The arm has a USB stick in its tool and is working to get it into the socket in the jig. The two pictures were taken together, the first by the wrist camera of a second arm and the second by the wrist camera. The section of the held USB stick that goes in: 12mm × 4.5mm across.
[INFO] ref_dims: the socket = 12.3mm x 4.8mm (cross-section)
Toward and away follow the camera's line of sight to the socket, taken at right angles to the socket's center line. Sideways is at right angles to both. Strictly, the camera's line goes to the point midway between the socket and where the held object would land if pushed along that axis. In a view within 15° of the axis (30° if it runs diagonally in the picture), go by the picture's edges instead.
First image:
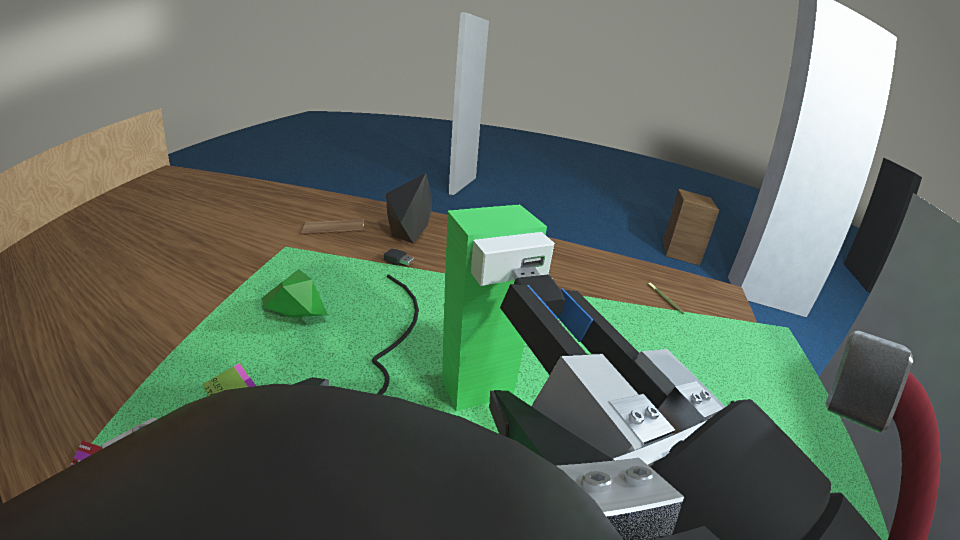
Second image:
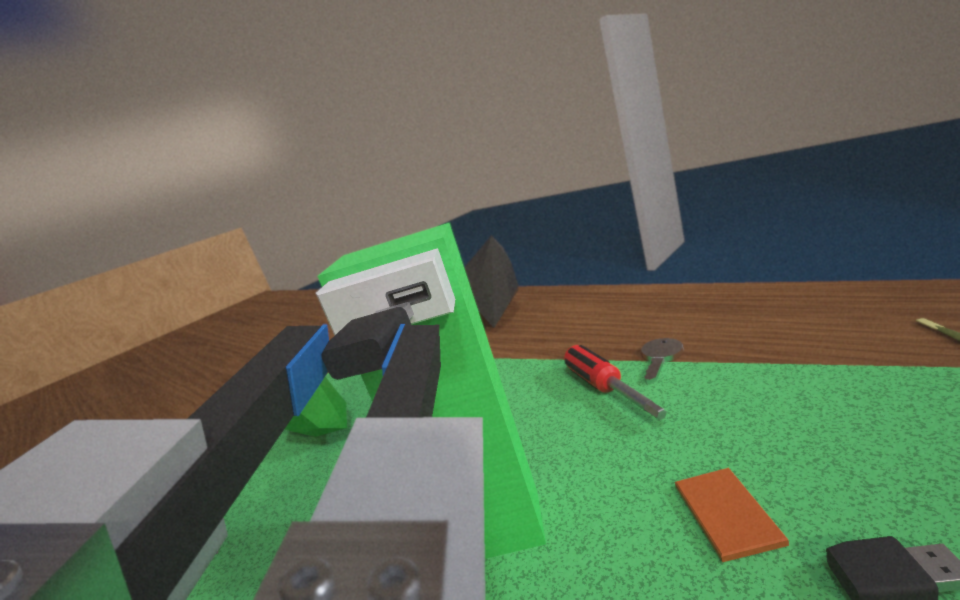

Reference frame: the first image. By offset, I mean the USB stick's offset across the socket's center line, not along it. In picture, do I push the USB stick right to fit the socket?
Yes
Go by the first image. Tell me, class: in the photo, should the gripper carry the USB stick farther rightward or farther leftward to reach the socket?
It should carry it farther rightward.
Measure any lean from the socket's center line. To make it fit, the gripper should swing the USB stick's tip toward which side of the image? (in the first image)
Left
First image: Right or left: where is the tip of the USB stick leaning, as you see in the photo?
right
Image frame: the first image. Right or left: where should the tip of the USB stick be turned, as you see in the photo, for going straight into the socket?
left
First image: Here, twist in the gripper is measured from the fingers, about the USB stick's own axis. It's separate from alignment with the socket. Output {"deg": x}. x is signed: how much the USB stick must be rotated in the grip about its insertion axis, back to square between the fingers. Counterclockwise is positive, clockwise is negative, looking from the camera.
{"deg": -19}
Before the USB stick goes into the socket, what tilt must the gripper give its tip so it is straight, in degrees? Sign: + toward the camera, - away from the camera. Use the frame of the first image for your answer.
+7°
